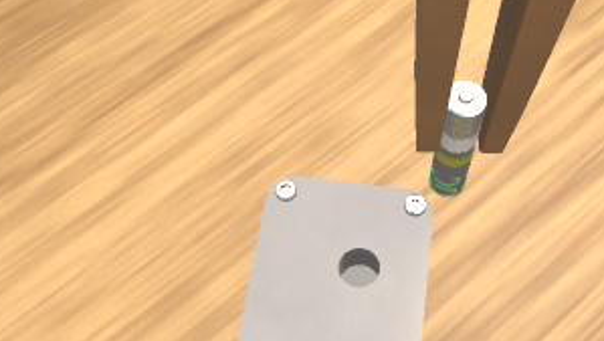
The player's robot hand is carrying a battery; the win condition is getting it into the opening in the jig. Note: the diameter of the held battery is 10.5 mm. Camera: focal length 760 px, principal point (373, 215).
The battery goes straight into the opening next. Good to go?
No. Move the battery 21.9 mm left and 30.0 mm towards the camera. Then slide it straight in.
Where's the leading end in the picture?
(447, 181)
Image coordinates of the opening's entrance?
(359, 267)
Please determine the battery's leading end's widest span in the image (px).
34 px
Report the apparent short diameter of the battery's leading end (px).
30 px
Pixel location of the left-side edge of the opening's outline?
(338, 264)
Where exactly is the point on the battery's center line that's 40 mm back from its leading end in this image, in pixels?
(463, 107)
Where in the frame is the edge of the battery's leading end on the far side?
(448, 166)
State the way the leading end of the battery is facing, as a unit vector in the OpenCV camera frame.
[-0.01, 0.42, 0.91]
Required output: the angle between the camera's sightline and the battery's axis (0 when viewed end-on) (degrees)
28 degrees
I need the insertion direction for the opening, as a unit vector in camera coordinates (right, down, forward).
[-0.01, 0.42, 0.91]
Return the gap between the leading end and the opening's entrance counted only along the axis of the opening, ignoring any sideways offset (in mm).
0.2 mm
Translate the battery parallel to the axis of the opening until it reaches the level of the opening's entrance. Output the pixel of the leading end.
(446, 181)
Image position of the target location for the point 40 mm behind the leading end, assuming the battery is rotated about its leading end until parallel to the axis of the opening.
(463, 107)
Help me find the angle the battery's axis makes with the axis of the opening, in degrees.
0 degrees
